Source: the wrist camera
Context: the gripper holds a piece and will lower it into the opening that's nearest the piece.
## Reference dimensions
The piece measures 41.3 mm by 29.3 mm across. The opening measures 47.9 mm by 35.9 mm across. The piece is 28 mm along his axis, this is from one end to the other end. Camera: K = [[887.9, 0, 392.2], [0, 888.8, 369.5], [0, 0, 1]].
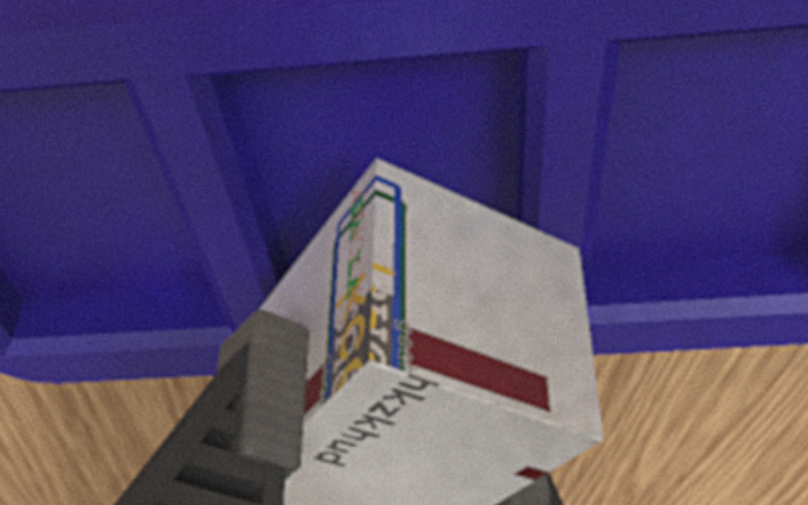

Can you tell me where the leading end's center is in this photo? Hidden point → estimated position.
(395, 295)
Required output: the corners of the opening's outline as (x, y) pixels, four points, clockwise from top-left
(207, 87), (530, 61), (519, 320), (289, 333)
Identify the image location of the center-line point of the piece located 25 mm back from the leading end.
(392, 460)
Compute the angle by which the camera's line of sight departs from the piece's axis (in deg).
52 degrees
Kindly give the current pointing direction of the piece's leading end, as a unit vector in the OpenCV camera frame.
[0.01, -0.84, 0.55]
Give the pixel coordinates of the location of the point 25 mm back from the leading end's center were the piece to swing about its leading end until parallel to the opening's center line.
(395, 460)
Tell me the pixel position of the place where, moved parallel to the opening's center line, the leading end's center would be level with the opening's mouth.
(394, 259)
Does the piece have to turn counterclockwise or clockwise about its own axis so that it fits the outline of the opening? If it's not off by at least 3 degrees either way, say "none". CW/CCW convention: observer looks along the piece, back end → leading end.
Counterclockwise
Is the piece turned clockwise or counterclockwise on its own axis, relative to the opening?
Clockwise
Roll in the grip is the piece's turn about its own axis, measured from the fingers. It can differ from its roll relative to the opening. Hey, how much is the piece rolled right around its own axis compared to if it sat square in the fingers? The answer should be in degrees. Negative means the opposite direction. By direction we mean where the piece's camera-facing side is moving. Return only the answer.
-6
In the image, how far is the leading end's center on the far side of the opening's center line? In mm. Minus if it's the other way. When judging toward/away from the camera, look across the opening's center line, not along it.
+7.5
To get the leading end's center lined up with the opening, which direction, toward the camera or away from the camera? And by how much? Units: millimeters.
Toward, 7.5 mm
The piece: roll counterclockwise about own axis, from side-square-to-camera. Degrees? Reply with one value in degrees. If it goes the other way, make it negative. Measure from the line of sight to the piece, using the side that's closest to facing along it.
-30
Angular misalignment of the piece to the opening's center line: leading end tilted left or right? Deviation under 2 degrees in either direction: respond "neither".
neither
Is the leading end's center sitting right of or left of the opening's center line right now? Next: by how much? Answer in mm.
Right, 0.9 mm
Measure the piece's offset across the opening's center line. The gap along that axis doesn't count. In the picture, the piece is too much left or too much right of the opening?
Too much right
